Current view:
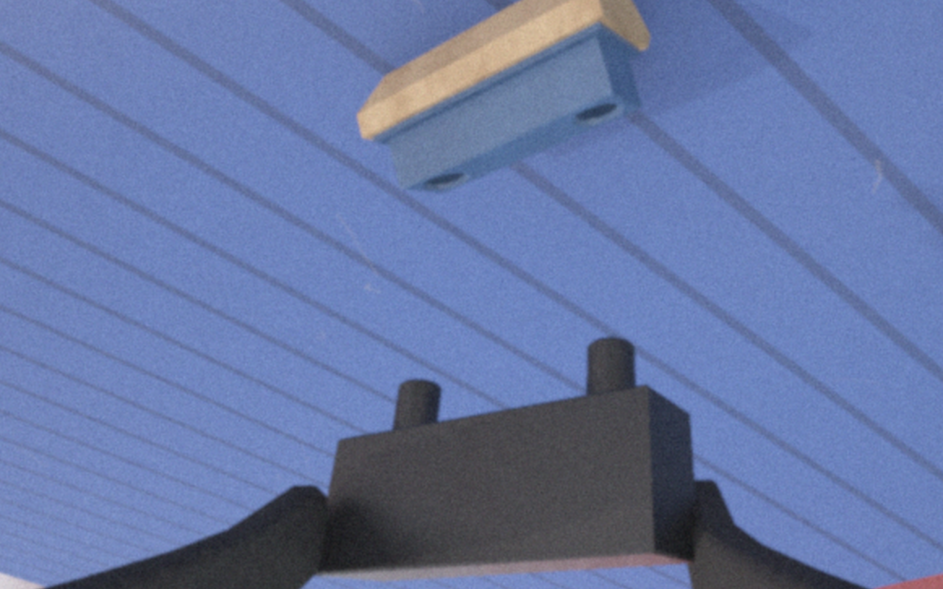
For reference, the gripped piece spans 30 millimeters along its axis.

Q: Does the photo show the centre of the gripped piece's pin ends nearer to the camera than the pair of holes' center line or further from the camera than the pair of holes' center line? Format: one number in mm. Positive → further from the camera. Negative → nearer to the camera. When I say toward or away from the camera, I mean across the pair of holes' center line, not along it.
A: -18

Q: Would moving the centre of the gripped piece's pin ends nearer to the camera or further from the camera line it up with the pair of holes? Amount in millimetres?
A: Further, 18 mm

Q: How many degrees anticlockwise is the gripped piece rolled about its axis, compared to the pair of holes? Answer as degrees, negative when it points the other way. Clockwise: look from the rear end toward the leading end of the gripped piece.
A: -2.3

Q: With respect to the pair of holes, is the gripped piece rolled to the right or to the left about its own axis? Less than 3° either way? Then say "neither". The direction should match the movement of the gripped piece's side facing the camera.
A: neither

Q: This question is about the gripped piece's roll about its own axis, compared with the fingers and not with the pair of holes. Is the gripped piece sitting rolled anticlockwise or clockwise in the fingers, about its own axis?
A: Anticlockwise

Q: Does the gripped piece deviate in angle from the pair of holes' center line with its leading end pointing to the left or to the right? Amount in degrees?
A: Right, 16.0°

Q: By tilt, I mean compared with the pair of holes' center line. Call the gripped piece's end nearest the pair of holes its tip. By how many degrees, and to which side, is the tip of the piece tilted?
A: 16.0° to the right

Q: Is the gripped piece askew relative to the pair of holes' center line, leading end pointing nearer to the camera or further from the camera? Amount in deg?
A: Further, 22.5°

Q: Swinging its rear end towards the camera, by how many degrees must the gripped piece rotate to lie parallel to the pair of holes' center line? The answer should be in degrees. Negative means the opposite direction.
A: -22.5

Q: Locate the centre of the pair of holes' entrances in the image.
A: [517, 150]

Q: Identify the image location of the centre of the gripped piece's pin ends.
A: [509, 366]

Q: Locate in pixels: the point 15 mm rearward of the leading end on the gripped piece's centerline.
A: [502, 460]

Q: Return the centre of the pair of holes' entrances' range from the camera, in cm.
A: 13.3 cm

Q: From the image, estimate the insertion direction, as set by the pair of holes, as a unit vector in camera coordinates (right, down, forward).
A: [-0.26, -0.96, 0.10]

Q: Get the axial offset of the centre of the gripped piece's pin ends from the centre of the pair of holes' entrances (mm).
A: 40 mm

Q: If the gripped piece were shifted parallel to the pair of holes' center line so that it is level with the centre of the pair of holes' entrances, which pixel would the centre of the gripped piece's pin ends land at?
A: [450, 133]

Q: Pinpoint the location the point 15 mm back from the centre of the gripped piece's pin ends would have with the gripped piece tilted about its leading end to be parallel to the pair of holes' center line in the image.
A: [532, 458]

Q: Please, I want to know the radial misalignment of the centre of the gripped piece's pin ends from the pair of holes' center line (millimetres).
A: 21 mm
